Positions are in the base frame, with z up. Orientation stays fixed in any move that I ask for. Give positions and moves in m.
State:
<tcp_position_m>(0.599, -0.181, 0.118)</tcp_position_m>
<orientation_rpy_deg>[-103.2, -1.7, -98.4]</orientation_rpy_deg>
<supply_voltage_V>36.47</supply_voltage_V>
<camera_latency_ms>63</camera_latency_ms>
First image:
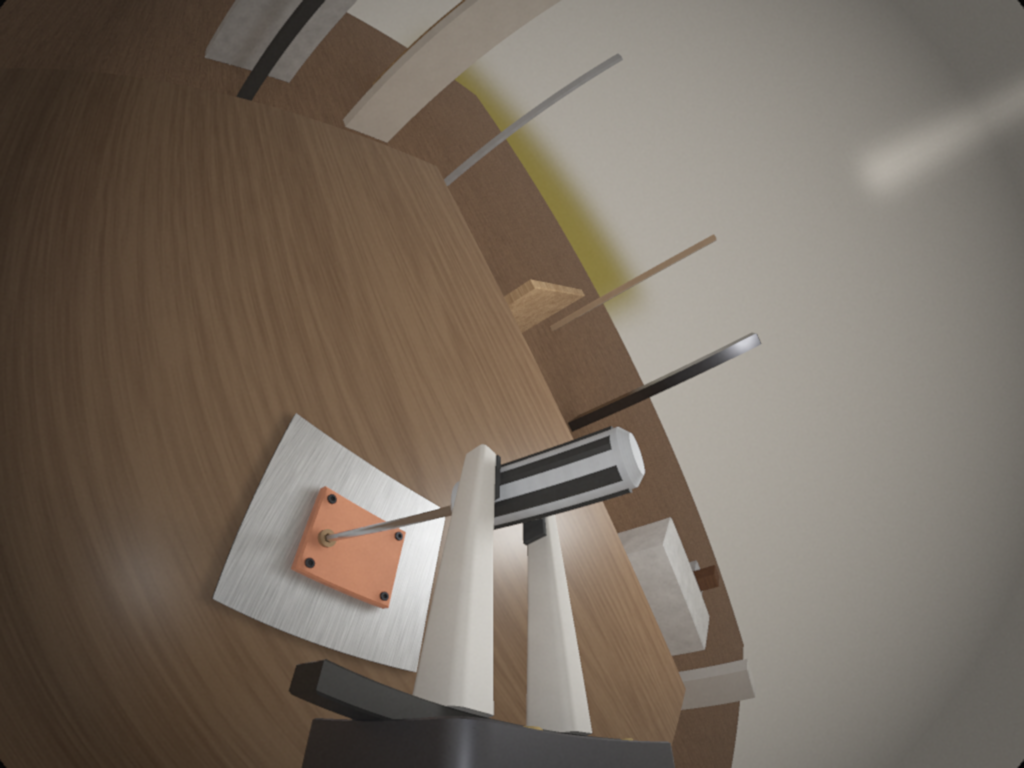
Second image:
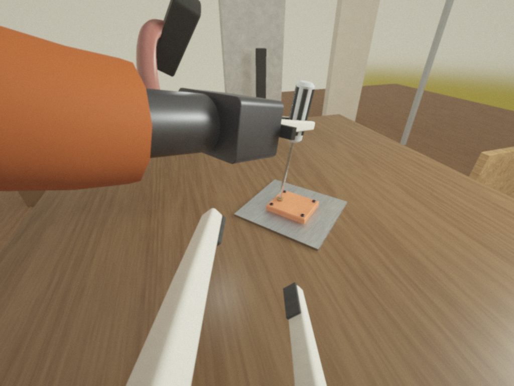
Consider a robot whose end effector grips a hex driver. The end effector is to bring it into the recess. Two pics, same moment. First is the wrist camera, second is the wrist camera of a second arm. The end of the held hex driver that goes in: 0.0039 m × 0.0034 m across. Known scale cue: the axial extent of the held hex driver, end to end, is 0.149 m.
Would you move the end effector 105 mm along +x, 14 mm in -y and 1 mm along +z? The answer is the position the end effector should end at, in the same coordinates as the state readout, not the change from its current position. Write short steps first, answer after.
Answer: Now at (0.599, -0.181, 0.118)
Move by (0.105, -0.014, 0.001)
x: 0.599 + 0.105 = 0.704
y: -0.181 - 0.014 = -0.195
z: 0.118 + 0.001 = 0.119
So: (0.704, -0.195, 0.119)
